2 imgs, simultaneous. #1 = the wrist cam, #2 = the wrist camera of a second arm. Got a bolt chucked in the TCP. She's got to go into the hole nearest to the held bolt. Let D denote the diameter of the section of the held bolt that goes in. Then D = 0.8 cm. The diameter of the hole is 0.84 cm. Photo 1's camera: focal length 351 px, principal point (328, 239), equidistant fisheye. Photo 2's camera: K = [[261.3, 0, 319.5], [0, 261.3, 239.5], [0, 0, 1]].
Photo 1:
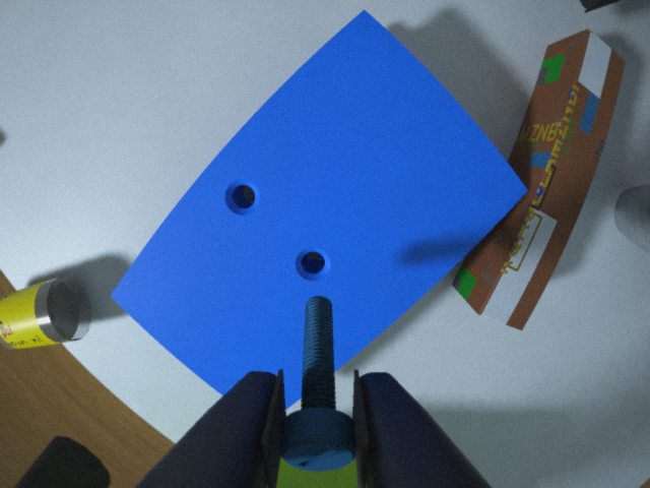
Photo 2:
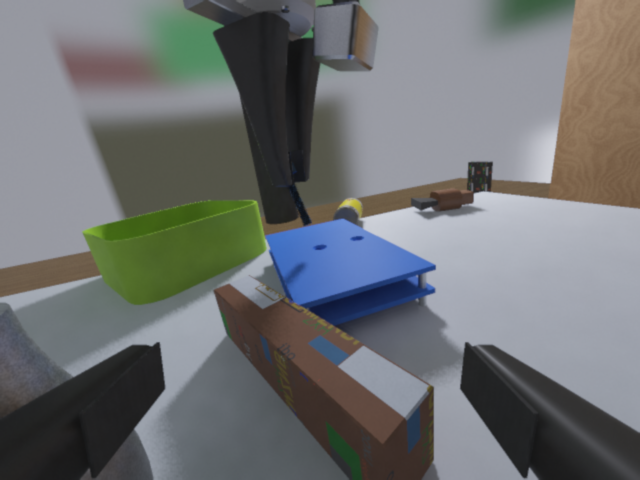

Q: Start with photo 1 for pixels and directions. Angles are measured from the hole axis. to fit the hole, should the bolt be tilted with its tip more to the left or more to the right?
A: right

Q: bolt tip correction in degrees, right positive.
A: 2

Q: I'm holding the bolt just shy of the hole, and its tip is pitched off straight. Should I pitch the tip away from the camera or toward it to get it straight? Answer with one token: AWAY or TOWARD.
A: AWAY

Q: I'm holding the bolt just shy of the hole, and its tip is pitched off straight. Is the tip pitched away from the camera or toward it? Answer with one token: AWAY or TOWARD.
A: TOWARD

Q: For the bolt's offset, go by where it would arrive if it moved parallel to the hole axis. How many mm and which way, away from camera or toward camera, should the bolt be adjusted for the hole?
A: 6 mm toward the camera.

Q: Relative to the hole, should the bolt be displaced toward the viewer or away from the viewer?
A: Toward the viewer

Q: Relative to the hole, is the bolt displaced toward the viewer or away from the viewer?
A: Away from the viewer

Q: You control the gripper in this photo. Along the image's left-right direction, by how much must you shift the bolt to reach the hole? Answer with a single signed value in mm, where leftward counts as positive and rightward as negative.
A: +3 mm

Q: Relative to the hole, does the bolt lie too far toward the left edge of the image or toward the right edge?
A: It lies too far toward the right edge.
